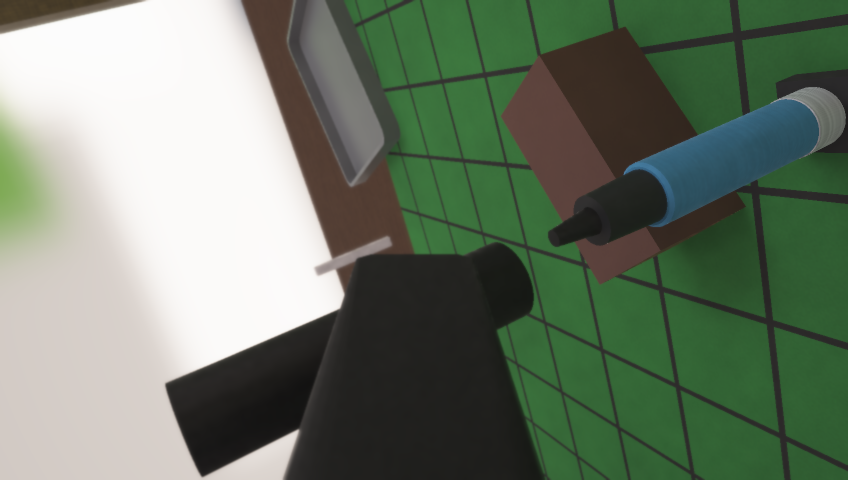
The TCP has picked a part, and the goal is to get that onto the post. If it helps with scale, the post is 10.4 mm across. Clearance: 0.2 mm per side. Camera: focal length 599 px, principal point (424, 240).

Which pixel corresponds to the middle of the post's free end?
(553, 238)
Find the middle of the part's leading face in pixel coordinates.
(509, 278)
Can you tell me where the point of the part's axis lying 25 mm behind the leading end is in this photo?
(375, 340)
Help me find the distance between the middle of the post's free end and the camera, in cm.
10.4 cm
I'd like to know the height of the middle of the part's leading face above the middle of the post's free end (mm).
10.1
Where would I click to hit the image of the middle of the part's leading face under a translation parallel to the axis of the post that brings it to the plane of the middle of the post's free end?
(557, 255)
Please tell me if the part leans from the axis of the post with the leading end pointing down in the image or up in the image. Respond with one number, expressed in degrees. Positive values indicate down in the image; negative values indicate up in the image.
1
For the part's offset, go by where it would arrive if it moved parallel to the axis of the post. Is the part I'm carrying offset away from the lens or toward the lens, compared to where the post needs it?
It's offset away from the lens.
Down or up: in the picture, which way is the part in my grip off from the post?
down
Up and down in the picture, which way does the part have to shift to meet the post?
Up
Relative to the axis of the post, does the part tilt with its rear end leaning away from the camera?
no
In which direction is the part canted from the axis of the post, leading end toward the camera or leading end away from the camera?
away
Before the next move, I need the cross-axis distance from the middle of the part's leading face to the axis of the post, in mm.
3.2
